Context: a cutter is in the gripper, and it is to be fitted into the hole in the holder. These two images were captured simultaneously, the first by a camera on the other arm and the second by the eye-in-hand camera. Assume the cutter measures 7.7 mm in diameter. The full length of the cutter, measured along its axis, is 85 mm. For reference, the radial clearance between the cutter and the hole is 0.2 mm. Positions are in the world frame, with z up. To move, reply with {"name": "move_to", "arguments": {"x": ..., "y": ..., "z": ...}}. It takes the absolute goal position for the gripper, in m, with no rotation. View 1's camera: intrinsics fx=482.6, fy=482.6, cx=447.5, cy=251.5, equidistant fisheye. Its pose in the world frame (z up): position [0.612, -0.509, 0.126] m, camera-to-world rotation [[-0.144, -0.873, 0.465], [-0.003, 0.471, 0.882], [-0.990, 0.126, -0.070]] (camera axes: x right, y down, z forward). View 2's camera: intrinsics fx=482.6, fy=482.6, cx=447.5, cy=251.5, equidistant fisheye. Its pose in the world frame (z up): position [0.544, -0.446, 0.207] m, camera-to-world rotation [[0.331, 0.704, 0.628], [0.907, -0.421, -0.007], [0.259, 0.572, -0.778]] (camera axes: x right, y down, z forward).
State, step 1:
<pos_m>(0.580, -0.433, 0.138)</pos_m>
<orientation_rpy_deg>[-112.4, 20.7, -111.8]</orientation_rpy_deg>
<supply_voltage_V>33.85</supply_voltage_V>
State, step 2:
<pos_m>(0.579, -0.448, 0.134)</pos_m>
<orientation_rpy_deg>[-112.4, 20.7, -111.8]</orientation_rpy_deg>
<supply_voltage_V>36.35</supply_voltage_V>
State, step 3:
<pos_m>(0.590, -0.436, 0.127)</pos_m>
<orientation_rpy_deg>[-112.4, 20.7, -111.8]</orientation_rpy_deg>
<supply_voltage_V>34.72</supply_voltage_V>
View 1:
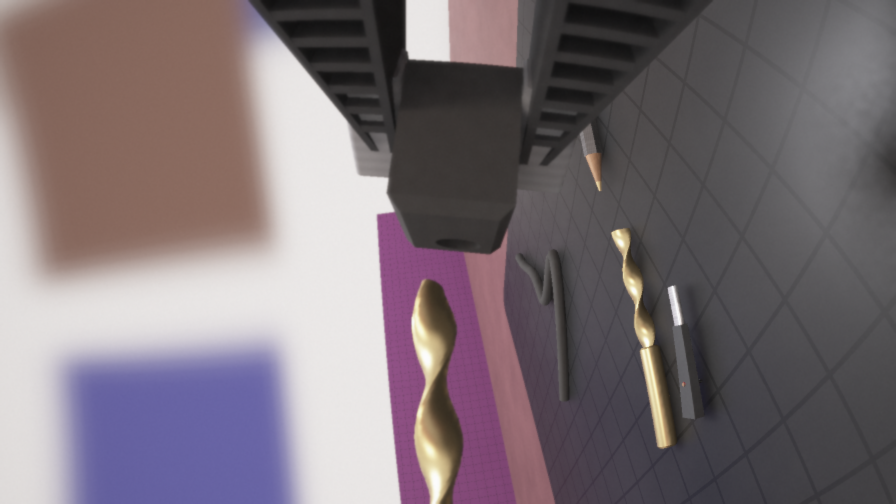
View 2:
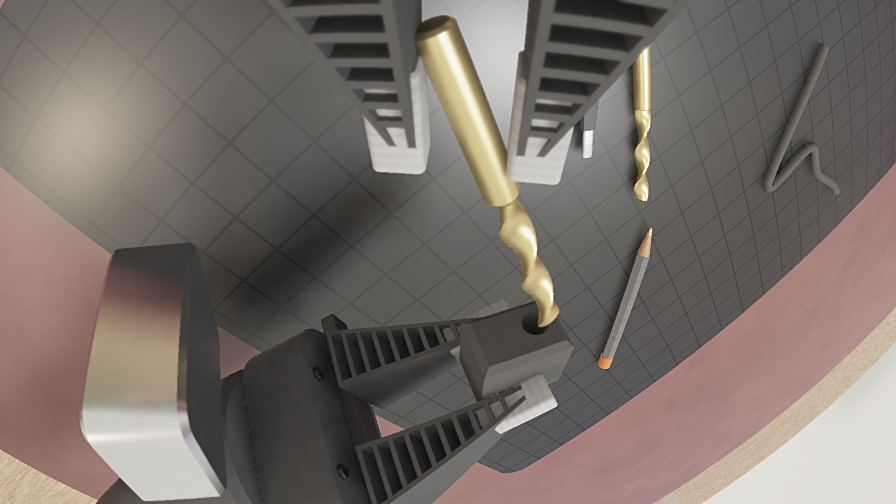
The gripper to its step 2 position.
{"name": "move_to", "arguments": {"x": 0.579, "y": -0.448, "z": 0.134}}

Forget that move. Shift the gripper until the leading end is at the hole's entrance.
{"name": "move_to", "arguments": {"x": 0.597, "y": -0.439, "z": 0.122}}

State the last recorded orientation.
[-112.4, 20.7, -111.8]
